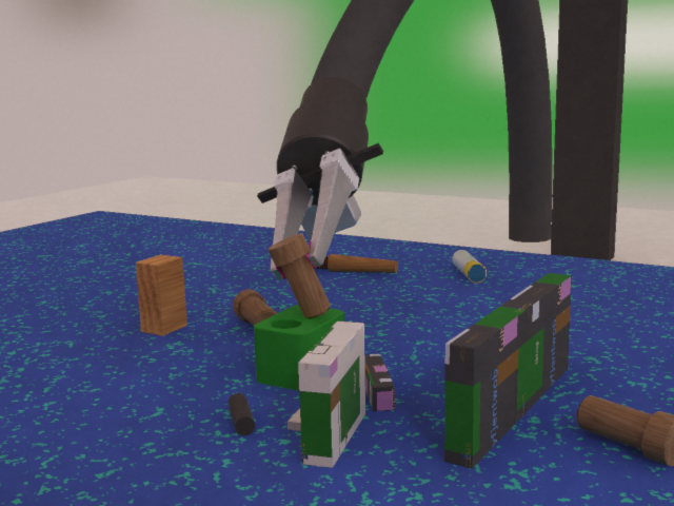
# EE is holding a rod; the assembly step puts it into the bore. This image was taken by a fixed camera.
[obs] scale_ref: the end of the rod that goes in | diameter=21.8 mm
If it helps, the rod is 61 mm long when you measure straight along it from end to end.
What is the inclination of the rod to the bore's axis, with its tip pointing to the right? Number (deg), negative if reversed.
23
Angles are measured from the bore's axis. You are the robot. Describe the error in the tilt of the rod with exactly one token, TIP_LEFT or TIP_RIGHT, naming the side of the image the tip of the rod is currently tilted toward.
TIP_RIGHT
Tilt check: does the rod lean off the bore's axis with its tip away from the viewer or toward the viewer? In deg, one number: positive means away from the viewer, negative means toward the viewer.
-3
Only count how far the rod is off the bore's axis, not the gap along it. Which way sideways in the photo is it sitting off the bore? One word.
right
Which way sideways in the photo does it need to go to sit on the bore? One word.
left
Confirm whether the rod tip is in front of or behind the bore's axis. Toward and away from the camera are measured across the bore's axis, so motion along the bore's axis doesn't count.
Behind
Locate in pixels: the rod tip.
(318, 313)
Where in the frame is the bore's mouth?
(286, 323)
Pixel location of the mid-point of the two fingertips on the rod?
(295, 268)
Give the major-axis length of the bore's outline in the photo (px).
32 px
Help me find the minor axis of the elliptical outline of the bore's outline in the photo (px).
10 px
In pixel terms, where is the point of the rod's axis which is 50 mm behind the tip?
(291, 254)
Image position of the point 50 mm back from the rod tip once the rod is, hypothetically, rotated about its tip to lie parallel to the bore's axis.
(316, 249)
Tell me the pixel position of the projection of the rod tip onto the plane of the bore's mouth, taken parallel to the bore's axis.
(318, 317)
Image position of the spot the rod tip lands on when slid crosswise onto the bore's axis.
(285, 318)
